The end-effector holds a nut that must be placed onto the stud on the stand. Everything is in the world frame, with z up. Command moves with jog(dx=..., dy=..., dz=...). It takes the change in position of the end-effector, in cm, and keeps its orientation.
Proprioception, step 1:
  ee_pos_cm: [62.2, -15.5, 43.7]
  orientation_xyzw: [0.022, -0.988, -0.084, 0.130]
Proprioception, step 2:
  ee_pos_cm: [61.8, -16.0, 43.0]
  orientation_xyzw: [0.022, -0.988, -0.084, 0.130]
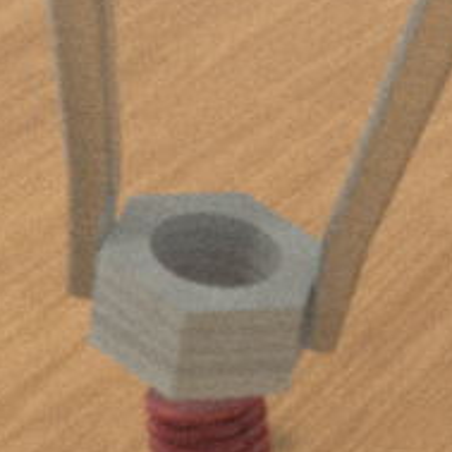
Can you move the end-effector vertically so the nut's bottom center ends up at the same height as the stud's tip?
jog(dx=0.0, dy=0.0, dz=-0.9)
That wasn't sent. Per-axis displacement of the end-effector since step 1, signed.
[-0.4, -0.5, -0.7]
